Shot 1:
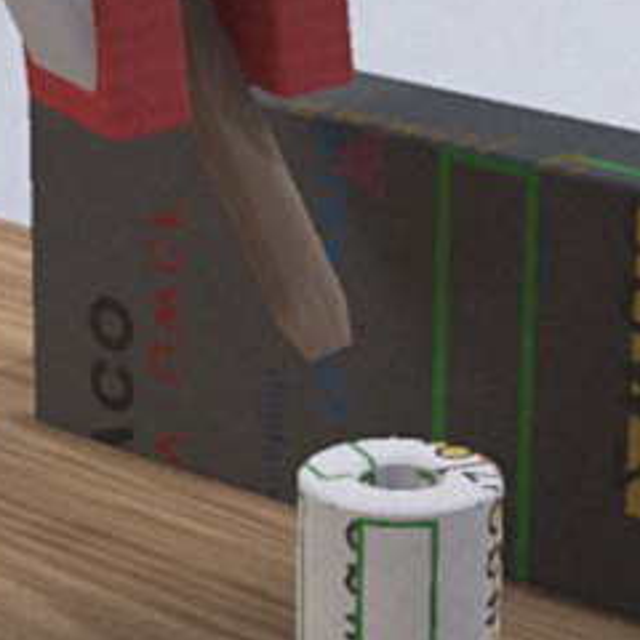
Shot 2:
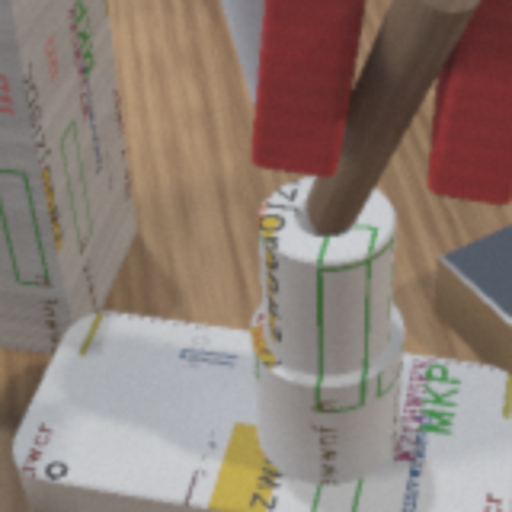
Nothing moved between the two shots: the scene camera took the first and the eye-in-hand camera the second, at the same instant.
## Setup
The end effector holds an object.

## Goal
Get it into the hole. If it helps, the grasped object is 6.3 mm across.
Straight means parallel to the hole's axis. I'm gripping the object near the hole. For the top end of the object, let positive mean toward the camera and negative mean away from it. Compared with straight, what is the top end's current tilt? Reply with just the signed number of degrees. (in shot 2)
28
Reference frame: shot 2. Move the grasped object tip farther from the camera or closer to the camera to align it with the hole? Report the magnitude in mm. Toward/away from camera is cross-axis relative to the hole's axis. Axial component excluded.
10.4 mm farther
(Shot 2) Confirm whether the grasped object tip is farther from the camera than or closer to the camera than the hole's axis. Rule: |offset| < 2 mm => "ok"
closer
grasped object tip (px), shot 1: (330, 352)
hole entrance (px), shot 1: (400, 473)
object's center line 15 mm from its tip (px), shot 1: (260, 197)
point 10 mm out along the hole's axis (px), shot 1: (402, 363)
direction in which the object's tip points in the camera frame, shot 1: [0.41, 0.91, 0.02]
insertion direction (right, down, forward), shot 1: [0.00, 0.94, 0.34]
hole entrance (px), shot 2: (326, 215)
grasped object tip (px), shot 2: (327, 218)
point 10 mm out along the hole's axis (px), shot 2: (327, 152)
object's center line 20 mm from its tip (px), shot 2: (362, 145)
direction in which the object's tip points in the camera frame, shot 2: [-0.27, 0.26, 0.93]
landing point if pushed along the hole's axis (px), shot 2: (327, 270)
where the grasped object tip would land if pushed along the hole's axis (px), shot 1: (329, 438)
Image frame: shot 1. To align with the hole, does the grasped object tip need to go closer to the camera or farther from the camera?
closer
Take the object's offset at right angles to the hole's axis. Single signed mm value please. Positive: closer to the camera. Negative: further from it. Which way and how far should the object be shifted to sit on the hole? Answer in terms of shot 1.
8.3
